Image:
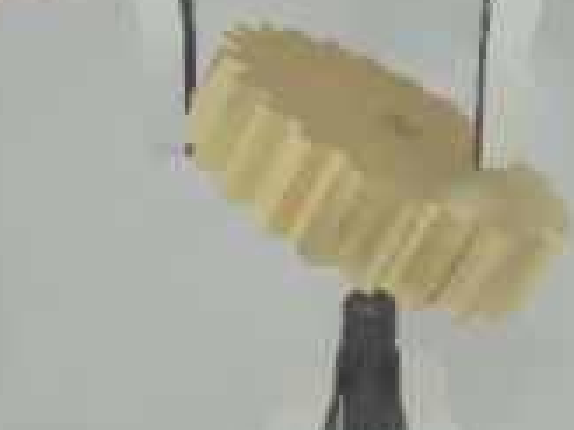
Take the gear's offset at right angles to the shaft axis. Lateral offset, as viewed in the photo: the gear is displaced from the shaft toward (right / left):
Left
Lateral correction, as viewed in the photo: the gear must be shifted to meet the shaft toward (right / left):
Right
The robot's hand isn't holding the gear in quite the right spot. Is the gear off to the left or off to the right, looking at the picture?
It's off to the left.
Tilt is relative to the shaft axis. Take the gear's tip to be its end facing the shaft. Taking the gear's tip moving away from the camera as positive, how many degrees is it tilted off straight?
2°
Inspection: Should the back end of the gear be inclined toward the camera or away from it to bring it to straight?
The back end should be inclined 2° away from the camera.
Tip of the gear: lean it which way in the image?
Right
